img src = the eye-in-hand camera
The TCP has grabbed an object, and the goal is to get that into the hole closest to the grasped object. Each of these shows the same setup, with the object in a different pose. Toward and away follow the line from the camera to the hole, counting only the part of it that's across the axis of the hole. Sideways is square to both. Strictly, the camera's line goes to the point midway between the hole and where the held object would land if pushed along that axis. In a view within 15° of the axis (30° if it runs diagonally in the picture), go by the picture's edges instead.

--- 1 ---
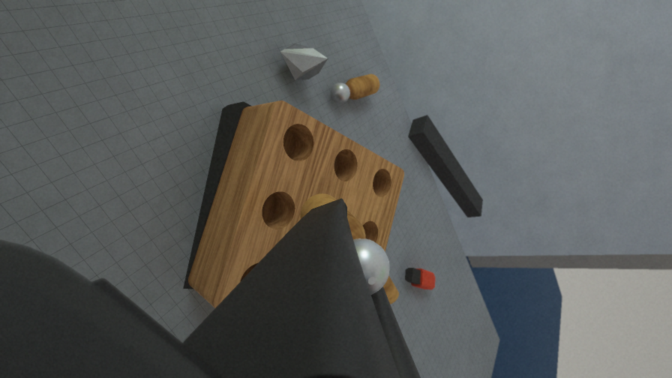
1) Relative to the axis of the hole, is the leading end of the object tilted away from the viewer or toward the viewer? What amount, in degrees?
23° away
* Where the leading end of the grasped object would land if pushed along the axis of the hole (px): [285, 205]

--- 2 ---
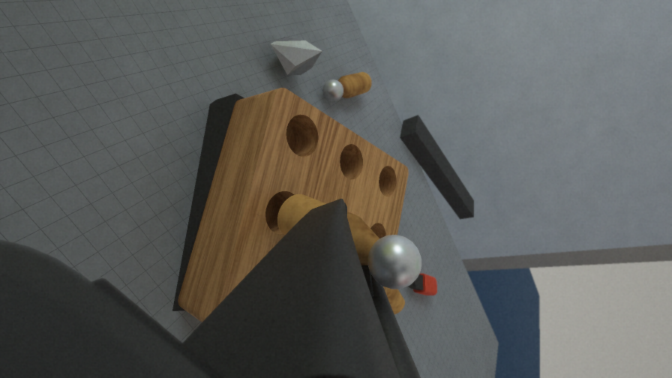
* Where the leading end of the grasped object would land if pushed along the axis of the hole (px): [284, 213]

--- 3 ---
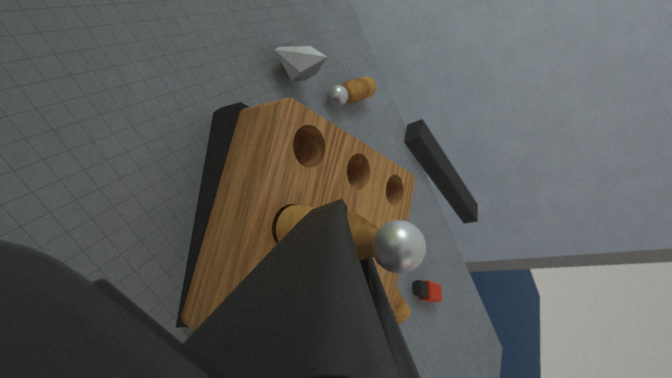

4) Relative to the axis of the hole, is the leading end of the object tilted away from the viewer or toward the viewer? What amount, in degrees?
0°
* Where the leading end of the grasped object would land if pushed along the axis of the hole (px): [290, 226]

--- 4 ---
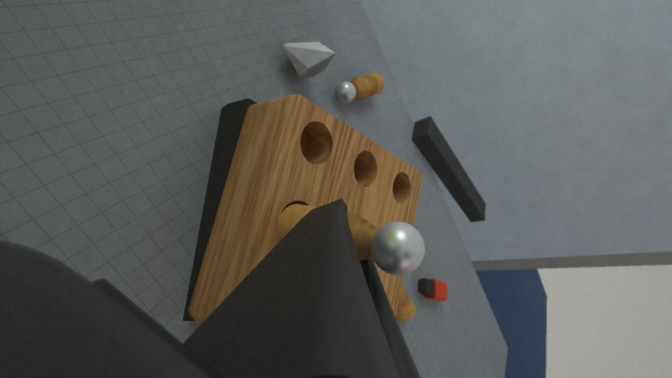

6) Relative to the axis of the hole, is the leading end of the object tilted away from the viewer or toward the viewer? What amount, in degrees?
0°
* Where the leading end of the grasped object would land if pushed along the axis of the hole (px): [294, 225]

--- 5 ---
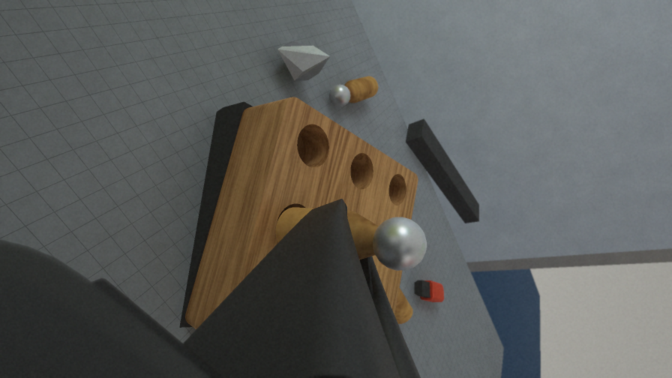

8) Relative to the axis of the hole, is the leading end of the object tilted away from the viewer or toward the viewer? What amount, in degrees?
0°
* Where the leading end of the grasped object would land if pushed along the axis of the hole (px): [292, 229]

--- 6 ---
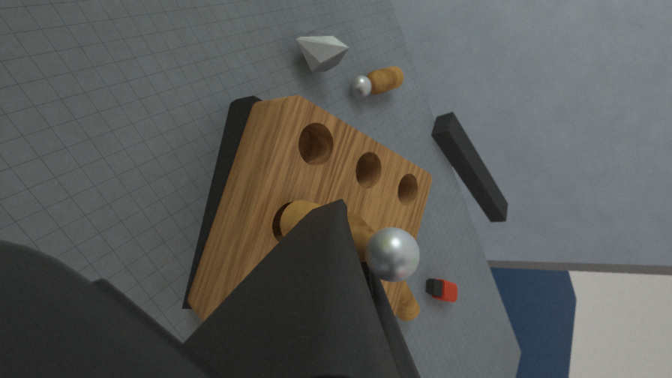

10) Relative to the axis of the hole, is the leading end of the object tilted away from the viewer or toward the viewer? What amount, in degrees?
0°
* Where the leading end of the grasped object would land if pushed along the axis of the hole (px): [295, 220]

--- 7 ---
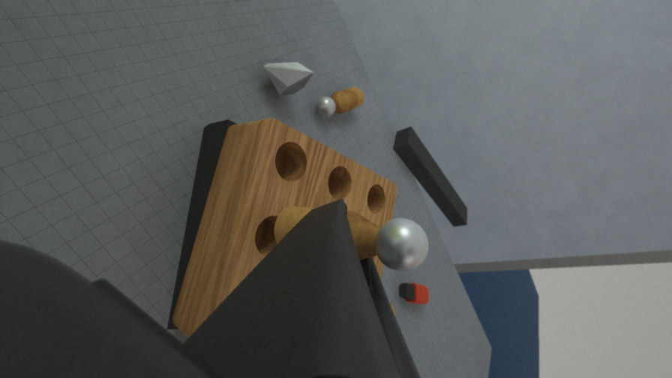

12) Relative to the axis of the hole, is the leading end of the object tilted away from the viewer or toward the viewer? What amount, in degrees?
3° toward
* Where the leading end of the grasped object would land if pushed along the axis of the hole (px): [267, 223]

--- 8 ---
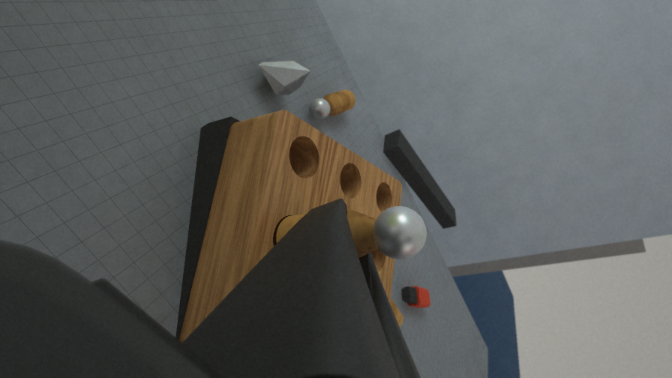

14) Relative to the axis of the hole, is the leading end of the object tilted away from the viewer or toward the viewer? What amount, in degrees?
5° away
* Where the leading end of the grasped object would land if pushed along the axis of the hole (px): [290, 237]
